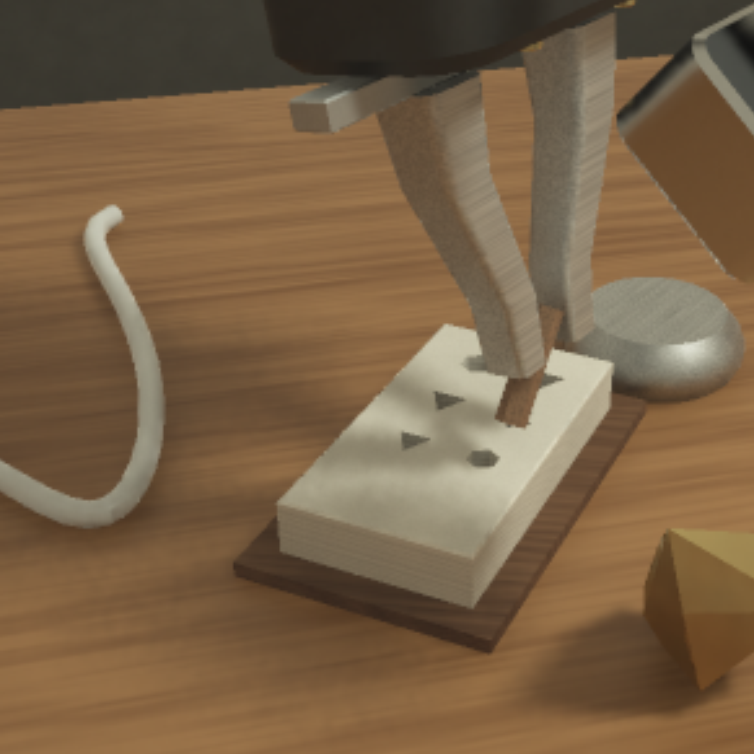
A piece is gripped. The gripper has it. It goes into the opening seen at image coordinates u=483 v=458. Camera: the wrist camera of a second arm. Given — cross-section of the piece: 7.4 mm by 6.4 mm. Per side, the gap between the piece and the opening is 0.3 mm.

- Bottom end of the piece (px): [510, 423]
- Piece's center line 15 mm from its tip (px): [531, 359]
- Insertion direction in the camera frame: [-0.02, 0.82, 0.57]
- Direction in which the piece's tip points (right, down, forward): [-0.31, 0.94, 0.11]
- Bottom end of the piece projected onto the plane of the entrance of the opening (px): [508, 465]
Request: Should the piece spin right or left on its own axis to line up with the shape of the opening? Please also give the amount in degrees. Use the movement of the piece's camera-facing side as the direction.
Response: Hard to tell from this view: probably between 11° left and 22° right. I'd look again from closer, or from another side.
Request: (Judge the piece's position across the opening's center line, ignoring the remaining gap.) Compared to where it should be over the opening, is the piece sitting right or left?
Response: right
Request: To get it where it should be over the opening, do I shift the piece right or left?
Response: left
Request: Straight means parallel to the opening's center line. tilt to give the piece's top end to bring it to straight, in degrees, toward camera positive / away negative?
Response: +28°
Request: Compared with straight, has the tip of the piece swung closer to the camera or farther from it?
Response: closer
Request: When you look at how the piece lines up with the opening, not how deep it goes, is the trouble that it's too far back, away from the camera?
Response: No
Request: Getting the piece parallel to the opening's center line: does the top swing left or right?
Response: Left
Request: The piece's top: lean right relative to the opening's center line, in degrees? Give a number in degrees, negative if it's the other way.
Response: 17
